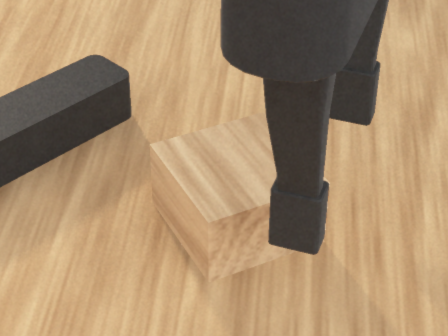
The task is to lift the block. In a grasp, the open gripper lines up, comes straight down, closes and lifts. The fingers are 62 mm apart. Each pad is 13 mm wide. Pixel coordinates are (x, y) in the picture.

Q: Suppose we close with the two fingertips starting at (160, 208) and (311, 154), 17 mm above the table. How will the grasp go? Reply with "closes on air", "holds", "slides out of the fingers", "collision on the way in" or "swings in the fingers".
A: holds
